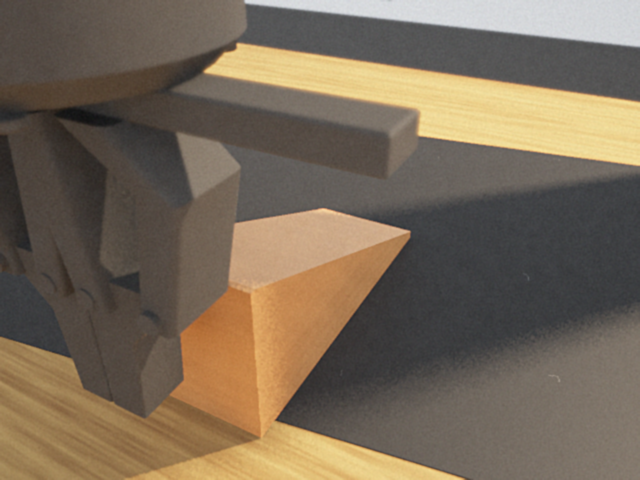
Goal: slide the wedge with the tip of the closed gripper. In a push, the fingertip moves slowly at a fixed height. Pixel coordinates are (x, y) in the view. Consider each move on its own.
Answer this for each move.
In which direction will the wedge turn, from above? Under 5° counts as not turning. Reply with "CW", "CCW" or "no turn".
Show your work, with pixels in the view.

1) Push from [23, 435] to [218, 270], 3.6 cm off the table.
Center of mass: [273, 286]
Looking along the push, its line passes 0.4 cm left of the center of mass.
That leaves almost no lever to turn it.
Answer: no turn

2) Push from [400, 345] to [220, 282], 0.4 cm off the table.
Center of mass: [273, 286]
Looking along the push, its line passes 0.7 cm right of the center of mass.
Pushing on the right turns it counterclockwise.
Answer: CCW

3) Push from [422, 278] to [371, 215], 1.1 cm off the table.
Center of mass: [273, 286]
Looking along the push, its line passes 5.3 cm right of the center of mass.
Pushing on the right turns it counterclockwise.
Answer: CCW

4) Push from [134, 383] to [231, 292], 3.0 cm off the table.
Center of mass: [273, 286]
Looking along the push, its line passes 0.1 cm right of the center of mass.
That leaves almost no lever to turn it.
Answer: no turn

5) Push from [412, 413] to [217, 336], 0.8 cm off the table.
Center of mass: [273, 286]
Looking along the push, its line passes 2.1 cm left of the center of mass.
Pushing on the left turns it clockwise.
Answer: CW
